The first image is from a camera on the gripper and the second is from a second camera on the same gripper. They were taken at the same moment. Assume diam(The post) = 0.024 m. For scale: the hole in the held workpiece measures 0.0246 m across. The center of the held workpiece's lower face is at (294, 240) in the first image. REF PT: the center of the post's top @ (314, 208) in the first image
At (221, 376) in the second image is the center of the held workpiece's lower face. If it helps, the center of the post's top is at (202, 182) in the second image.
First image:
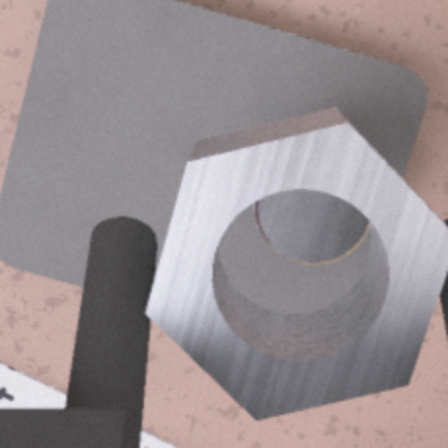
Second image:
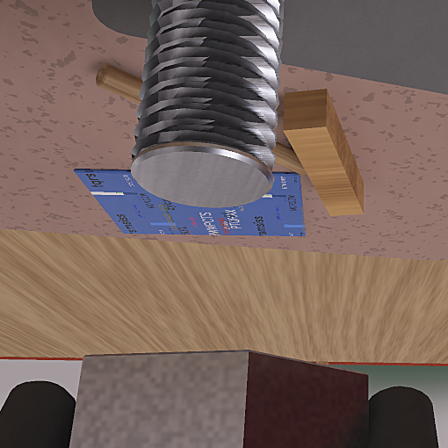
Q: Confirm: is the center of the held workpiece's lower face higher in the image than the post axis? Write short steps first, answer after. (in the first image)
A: Leading end at (294, 240), post at (314, 208)
Gap along the axis ≈ 31.0 mm
Pushed straight on, it lands at (287, 200)
Its miss has a component of 7.8 px up in the image
Scale that way ≈ 5.09 px/mm
Offset = 7.8 / 5.09 = 1.5 mm
Final answer: Yes

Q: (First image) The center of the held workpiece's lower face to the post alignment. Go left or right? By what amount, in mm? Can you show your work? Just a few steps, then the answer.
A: Leading end at (294, 240), post at (314, 208)
Gap along the axis ≈ 31.0 mm
Pushed straight on, it lands at (287, 200)
Its miss has a component of 27.4 px left
Scale that way ≈ 5.2 px/mm
Offset = 27.4 / 5.2 = 5.3 mm
Final answer: Right, 5.3 mm
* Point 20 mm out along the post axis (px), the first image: (322, 232)
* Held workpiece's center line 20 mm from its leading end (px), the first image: (300, 275)
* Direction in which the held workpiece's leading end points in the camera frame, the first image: [0.00, -0.18, 0.98]
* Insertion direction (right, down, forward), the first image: [0.00, -0.18, 0.98]
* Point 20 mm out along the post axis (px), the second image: (191, 301)
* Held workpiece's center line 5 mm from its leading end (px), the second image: (219, 411)
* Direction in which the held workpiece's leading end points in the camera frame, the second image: [0.01, -0.92, 0.38]
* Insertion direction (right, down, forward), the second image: [0.01, -0.92, 0.38]
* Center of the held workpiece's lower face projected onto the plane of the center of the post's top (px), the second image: (236, 186)
